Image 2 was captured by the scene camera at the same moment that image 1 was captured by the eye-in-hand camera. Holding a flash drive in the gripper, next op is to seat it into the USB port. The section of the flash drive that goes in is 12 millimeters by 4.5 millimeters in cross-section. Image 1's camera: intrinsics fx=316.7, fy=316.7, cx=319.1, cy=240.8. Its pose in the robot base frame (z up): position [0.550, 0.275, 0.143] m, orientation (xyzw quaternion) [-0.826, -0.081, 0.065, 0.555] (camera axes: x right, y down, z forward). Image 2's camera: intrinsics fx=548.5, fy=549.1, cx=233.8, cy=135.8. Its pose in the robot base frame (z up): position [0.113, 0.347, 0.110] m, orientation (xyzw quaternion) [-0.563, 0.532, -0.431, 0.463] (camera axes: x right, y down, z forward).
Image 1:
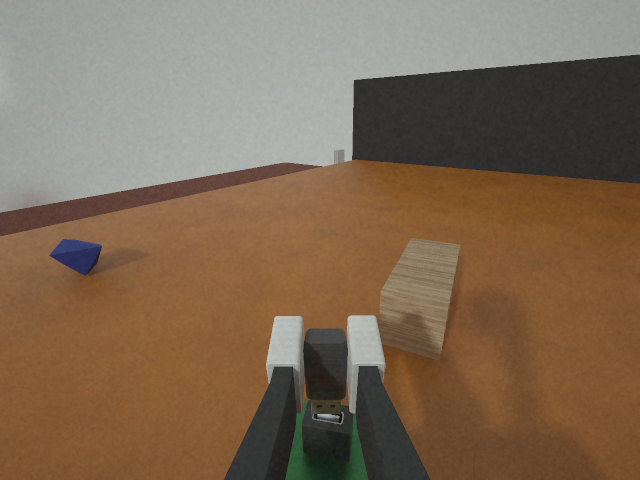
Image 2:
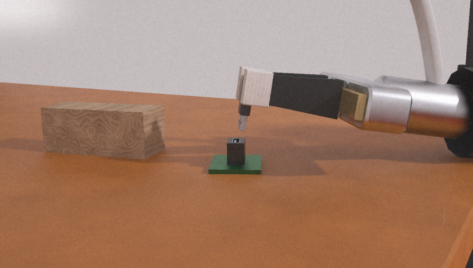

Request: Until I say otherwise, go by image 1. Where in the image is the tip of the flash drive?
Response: [326, 409]
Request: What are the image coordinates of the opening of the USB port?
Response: [328, 415]
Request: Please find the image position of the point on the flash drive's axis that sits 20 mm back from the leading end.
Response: [325, 378]
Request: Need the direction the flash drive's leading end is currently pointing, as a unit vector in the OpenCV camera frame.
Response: [0.02, 0.86, 0.51]
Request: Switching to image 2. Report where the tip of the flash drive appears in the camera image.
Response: [241, 129]
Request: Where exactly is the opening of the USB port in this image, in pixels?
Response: [236, 140]
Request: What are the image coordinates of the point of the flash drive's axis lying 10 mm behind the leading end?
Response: [243, 116]
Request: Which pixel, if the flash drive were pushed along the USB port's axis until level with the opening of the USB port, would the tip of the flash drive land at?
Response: [241, 140]
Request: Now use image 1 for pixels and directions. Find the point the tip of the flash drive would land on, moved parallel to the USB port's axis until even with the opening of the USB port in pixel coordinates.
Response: [326, 424]
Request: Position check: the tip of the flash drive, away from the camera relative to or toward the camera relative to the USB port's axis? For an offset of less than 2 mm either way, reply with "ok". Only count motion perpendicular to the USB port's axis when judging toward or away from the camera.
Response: Toward
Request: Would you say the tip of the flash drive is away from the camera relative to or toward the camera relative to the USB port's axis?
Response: Toward
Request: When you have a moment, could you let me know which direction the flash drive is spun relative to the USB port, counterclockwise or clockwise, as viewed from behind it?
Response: Counterclockwise
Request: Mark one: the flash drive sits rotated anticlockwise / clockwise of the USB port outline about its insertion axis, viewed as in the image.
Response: anticlockwise
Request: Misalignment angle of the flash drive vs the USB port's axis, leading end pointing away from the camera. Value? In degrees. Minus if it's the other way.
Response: +8
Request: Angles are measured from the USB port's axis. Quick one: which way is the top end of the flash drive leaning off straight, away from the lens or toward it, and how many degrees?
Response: Toward the lens, 8°
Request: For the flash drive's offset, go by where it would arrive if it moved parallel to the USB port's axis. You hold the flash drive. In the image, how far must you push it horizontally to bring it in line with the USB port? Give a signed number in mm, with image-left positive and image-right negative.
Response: -0.8 mm
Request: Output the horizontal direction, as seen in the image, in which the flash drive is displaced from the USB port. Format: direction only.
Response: left
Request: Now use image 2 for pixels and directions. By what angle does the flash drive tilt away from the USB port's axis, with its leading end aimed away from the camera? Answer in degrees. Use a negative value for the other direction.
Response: -1
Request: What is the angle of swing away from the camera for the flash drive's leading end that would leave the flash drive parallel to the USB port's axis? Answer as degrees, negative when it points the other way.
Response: +1
